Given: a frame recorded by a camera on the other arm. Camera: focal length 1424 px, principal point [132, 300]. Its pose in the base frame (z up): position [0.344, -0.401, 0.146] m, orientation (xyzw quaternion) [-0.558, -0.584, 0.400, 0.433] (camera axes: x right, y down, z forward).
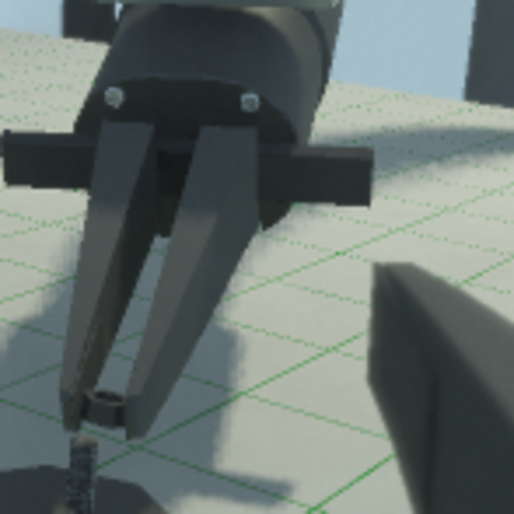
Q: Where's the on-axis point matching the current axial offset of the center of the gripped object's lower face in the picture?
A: [85, 415]

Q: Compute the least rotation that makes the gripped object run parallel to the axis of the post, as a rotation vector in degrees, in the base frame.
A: [8, 5, 0]

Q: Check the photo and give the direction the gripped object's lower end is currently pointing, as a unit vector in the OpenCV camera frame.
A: [-0.20, 0.96, 0.21]

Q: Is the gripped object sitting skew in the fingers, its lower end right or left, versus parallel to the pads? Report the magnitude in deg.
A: Hard to tell from this view: probably between 36.0° left and 2.0° left. A closer look or another angle would help.

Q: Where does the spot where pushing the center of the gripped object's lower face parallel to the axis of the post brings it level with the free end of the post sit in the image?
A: [102, 446]

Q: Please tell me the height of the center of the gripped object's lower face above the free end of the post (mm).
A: 6

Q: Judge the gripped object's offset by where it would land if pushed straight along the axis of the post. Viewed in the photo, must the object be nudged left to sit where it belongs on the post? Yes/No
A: Yes

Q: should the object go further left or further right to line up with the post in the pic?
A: further left

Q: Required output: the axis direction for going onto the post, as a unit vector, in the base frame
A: [0.00, 0.00, -1.00]

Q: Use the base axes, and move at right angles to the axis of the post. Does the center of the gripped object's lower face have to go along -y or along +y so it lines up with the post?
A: -y

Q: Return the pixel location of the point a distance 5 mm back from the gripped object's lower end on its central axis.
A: [109, 397]

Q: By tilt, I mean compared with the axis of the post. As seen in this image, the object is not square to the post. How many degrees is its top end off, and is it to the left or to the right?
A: 8.1 degrees, to the right

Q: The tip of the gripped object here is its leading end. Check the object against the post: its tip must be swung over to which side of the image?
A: Right

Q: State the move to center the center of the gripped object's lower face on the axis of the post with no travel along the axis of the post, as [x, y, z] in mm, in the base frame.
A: [-2.5, -3.9, 0.0]

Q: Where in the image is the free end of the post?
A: [84, 440]

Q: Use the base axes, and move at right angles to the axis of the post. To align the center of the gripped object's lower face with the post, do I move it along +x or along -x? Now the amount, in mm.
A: 2 mm -x

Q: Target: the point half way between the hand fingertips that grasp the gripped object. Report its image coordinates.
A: [99, 418]

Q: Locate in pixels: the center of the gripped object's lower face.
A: [104, 420]
